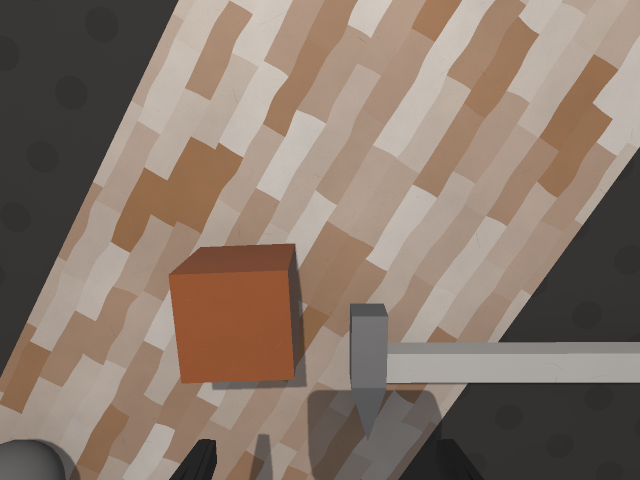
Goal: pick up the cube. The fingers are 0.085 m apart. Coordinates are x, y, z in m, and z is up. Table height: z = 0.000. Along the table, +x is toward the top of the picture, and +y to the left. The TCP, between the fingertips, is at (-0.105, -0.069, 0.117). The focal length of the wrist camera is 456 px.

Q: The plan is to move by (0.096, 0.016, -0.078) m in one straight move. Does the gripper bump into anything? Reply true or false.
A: false
